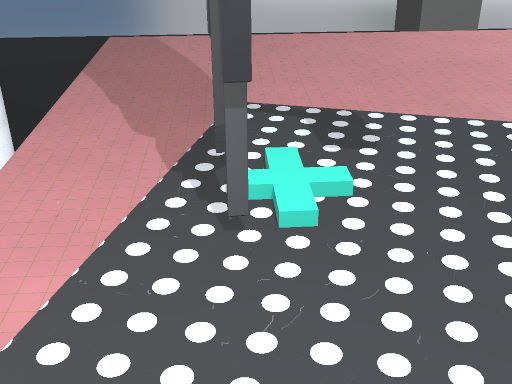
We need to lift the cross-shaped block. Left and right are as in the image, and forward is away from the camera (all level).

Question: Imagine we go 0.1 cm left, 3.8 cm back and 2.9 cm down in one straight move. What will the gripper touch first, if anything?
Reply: The table
